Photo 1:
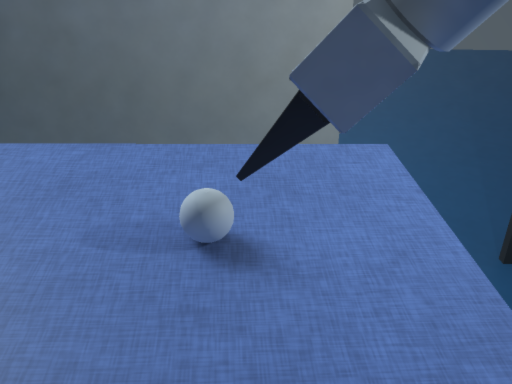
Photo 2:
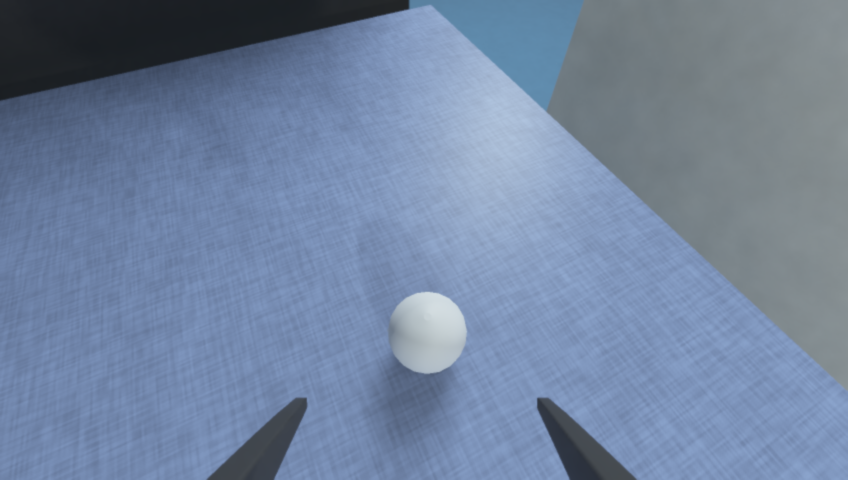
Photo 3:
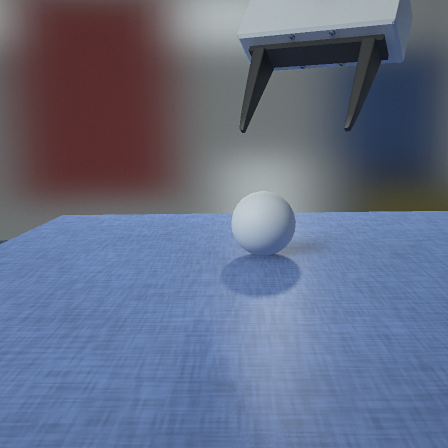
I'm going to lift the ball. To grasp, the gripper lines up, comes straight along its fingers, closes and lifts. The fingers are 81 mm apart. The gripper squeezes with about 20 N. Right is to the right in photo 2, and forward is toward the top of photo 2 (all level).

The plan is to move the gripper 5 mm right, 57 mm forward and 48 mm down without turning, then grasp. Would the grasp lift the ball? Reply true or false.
false

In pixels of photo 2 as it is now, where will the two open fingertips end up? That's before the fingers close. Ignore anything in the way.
[358, 305] and [504, 306]

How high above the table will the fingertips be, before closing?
38 mm

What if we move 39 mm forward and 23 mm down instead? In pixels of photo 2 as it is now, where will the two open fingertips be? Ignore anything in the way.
[335, 320] and [509, 320]

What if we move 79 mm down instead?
[346, 428] and [497, 428]

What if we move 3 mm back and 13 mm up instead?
[294, 406] and [549, 406]

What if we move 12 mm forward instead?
[313, 367] and [531, 367]
